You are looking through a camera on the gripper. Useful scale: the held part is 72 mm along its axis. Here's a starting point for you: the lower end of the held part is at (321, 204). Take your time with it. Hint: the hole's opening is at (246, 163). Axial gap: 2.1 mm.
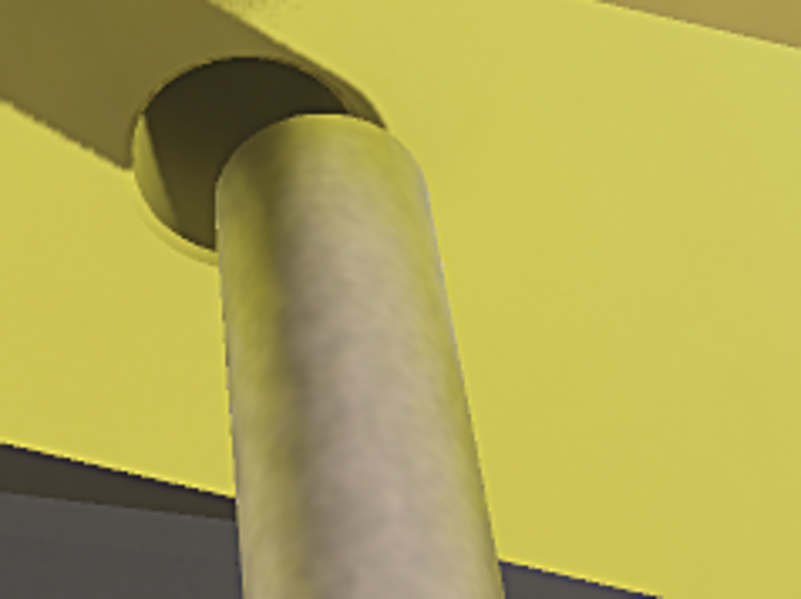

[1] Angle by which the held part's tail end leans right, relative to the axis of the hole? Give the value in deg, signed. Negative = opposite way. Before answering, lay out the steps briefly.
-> Tip at (321, 204)
20 mm back along its center line: (369, 567)
If it were straight, that would be at (352, 548)
The difference has a component of 15.5 px right
At about 29.73 px/mm, that's 15.5 / 29.73 = 0.5 mm
Its tail end leans asin(0.5 / 20) = 1° that way, so its tip points left
Answer: +1

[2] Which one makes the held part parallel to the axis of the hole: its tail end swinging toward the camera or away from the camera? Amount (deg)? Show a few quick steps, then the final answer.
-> If it were straight, the held part would be seen about 34° from end-on
It's seen about 36° from end-on
Its tail end leans 36 - 34 = 2° away from the camera, so its tip points toward the camera
Answer: toward, 2 degrees

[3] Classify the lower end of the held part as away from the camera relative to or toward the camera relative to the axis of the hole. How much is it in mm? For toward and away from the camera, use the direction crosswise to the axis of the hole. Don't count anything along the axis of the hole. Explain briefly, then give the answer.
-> Tip at (321, 204), hole at (246, 163)
Gap along the axis ≈ 2.1 mm
Pushed straight in, it lands at (319, 175)
Its miss has a component of 14.6 px away from the camera
Scale that way ≈ 21.06 px/mm
Offset = 14.6 / 21.06 = 0.7 mm
Answer: away, 0.7 mm

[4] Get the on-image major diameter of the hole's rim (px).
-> 230 px

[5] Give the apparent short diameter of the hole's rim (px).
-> 198 px

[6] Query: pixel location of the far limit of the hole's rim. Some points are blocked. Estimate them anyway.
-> (253, 262)

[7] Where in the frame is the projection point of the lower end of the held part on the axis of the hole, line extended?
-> (247, 192)
